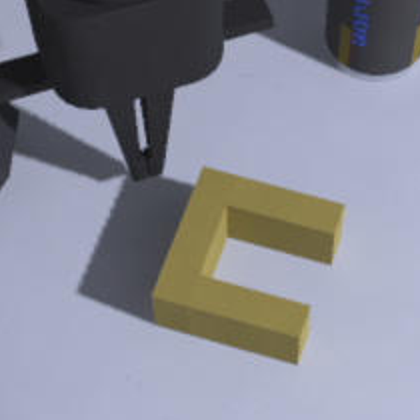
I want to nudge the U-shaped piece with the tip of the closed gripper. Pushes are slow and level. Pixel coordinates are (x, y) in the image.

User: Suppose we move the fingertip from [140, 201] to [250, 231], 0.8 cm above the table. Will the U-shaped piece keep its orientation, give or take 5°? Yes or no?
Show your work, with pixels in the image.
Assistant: In the image, it goes mostly right.
The center of mass is at [238, 262]. Projected to the push's height, it's at [238, 268].
The push's line passes above the center of mass.
Pushing right, above the center of mass, turns it clockwise.
Answer: No
